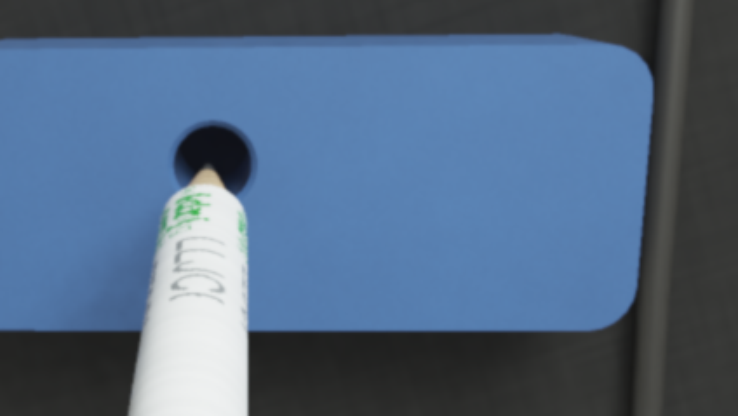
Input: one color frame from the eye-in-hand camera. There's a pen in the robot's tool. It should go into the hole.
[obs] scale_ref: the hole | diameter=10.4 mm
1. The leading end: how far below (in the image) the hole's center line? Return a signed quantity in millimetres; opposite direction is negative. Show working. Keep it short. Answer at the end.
Leading end at (208, 167), hole at (212, 165)
Gap along the axis ≈ 7.2 mm
Pushed straight in, it lands at (208, 160)
Its miss has a component of 5.6 px toward the top of the picture
Scale that way ≈ 7.59 px/mm
Offset = 5.6 / 7.59 = 0.7 mm
So: -0.7
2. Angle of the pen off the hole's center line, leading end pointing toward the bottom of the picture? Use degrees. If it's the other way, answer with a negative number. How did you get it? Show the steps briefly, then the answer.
Leading end at (208, 167)
50 mm back along its center line: (195, 326)
If it were straight, that would be at (200, 243)
The difference has a component of 83.9 px toward the bottom of the picture
At about 10.45 px/mm, that's 83.9 / 10.45 = 8.0 mm
Its tail end leans asin(8.0 / 50) = 9° that way, so its leading end points toward the top of the picture
So: -9
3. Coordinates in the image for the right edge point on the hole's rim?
(251, 166)
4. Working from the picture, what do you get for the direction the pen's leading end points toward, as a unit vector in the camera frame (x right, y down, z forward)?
[0.05, -0.43, 0.90]
